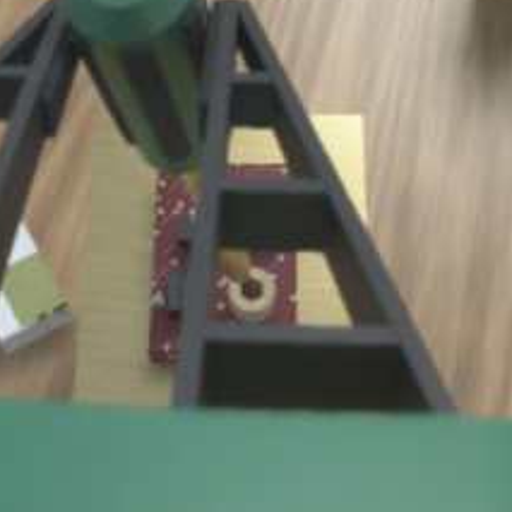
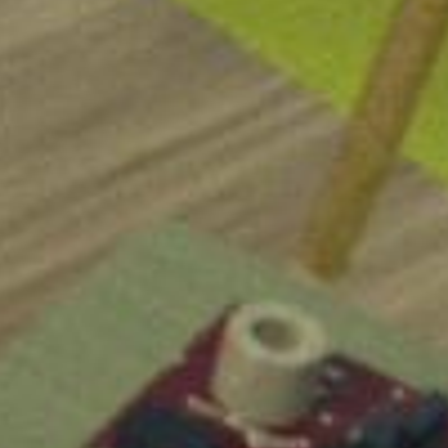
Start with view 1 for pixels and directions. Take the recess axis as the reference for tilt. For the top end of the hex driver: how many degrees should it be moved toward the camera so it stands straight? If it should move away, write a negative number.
-4°

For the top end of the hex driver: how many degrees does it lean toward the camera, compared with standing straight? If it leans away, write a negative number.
+4°

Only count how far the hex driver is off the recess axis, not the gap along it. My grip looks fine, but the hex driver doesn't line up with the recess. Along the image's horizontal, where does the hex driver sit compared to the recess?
To the left of it.

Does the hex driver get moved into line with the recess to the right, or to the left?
right

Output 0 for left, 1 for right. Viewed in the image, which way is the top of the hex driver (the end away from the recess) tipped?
0

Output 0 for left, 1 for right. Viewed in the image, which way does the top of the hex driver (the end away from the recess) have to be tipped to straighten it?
1
